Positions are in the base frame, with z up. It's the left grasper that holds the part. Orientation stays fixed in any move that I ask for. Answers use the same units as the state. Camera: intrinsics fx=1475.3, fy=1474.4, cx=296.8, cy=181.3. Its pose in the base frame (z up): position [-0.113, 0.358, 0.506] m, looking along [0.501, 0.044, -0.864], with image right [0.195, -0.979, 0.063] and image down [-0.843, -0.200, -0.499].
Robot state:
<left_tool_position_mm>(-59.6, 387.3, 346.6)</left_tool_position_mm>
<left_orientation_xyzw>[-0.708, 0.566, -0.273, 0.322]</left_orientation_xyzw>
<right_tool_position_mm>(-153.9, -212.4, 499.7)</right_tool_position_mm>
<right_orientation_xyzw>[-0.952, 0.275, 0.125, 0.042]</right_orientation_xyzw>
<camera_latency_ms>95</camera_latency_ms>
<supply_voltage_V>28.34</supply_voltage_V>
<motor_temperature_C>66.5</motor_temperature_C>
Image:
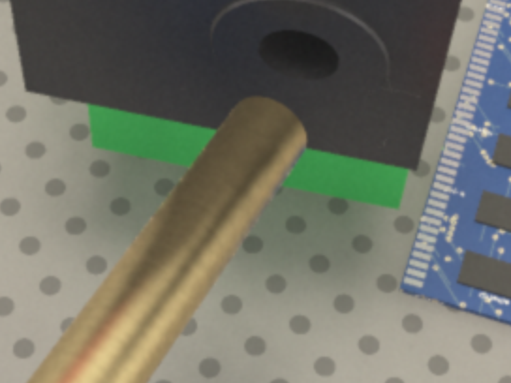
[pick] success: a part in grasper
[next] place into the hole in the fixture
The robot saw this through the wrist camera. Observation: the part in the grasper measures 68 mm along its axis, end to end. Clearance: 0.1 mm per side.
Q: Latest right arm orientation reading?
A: [-0.952, 0.275, 0.125, 0.042]
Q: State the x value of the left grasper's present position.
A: -59.6
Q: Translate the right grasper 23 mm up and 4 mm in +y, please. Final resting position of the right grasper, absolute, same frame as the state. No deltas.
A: (-153.9, -208.4, 522.7)
